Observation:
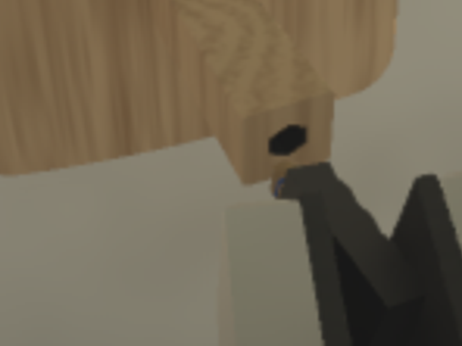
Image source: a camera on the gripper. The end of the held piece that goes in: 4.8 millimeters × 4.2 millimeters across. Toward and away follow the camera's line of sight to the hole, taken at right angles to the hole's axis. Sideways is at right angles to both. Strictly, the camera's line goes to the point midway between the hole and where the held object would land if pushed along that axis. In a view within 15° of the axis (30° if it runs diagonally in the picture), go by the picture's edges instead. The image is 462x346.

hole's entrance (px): (288, 140)
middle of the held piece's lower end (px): (281, 168)
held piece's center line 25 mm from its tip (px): (394, 323)
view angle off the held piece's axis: 48.9 degrees
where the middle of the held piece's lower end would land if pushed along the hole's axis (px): (267, 145)
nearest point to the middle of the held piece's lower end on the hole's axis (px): (303, 162)

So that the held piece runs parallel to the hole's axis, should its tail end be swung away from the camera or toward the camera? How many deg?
away, 1.9 degrees

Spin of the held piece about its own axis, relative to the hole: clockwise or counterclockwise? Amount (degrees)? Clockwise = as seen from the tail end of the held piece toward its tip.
Can't tell exactly from this view: somewhere between 37.0 degrees clockwise and 8.0 degrees clockwise. I'd look again from closer, or from another side.
